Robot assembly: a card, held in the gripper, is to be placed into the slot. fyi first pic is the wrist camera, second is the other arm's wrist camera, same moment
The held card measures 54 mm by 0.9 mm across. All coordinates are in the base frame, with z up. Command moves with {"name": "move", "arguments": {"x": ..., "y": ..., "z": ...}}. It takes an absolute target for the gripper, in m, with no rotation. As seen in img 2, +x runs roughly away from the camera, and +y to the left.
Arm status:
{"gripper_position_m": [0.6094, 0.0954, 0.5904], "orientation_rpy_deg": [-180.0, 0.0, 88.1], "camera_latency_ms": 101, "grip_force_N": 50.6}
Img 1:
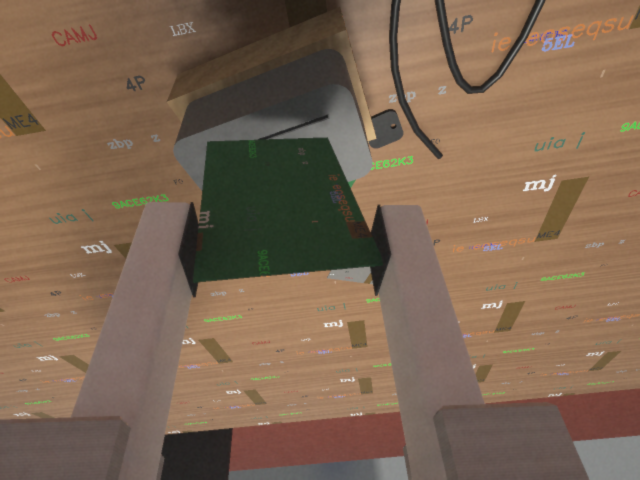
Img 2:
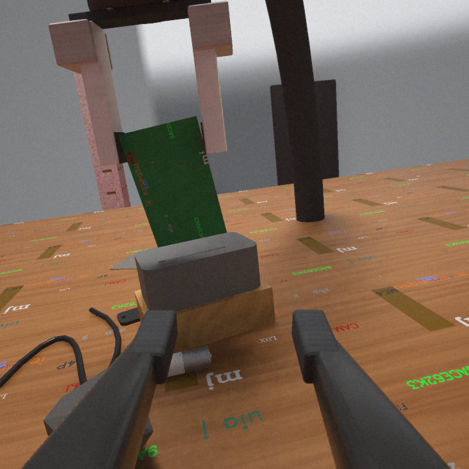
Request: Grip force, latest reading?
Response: 50.6 N

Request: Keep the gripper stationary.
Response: {"name": "move", "arguments": {"x": 0.6094, "y": 0.0954, "z": 0.5904}}
